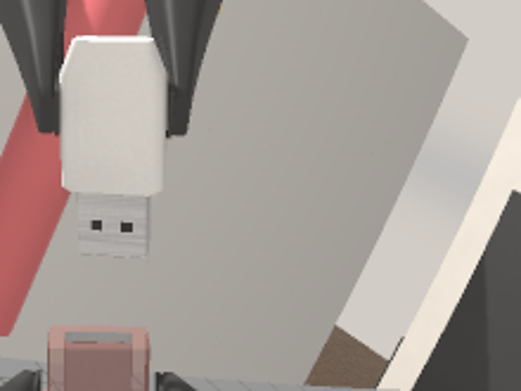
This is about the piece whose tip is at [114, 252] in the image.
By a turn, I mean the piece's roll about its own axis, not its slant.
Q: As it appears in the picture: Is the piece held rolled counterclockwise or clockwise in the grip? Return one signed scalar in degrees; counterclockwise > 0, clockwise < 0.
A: -13

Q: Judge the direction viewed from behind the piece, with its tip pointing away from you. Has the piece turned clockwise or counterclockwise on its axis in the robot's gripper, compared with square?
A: clockwise

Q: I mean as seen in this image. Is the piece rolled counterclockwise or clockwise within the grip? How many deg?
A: 13° clockwise

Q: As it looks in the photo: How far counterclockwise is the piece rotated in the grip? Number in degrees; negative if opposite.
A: -13
